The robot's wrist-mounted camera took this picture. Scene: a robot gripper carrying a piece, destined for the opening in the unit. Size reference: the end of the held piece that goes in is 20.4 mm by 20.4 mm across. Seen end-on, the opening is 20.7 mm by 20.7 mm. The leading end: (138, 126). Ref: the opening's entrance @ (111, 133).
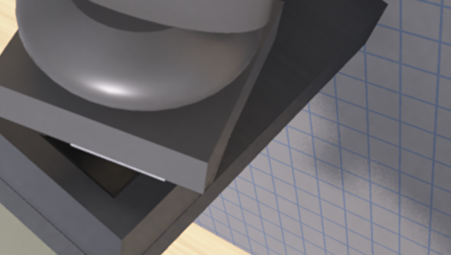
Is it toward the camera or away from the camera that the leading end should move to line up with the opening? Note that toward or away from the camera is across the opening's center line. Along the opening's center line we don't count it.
away
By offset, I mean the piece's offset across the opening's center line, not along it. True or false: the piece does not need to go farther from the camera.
False
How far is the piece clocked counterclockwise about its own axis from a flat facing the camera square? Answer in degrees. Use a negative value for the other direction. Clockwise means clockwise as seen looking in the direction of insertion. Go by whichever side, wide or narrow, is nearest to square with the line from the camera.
-24
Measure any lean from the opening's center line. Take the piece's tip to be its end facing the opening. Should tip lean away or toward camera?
away
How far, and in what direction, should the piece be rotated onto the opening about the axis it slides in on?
18 degrees clockwise
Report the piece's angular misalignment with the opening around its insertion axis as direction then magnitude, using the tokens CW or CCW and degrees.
CCW 18
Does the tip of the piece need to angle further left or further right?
Further left
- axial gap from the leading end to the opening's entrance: 11.9 mm
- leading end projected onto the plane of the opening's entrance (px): (134, 153)
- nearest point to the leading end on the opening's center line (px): (113, 104)
